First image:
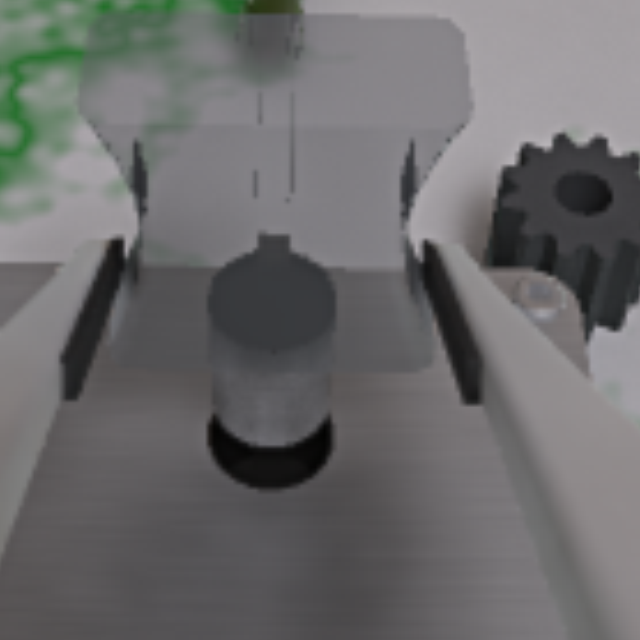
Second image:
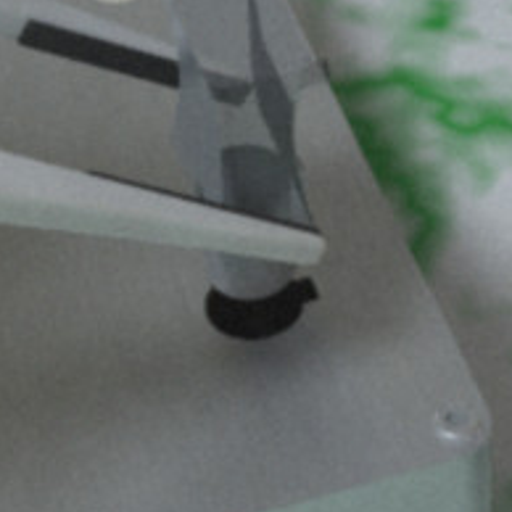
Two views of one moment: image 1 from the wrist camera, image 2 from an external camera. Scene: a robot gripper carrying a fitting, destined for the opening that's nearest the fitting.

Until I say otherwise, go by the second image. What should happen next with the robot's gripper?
It's lined up and straight, so slide it straight in.
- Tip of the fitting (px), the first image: (271, 400)
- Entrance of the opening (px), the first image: (270, 435)
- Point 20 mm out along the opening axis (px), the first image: (271, 335)
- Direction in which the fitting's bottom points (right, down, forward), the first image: [-0.04, 0.71, 0.70]
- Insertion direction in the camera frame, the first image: [-0.04, 0.71, 0.70]
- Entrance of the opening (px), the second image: (254, 303)
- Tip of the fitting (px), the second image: (251, 268)
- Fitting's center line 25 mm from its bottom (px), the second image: (239, 144)
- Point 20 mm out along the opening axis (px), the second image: (245, 207)
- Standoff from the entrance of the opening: 7.5 mm
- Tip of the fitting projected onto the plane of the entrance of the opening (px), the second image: (254, 303)
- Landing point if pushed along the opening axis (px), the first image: (270, 435)
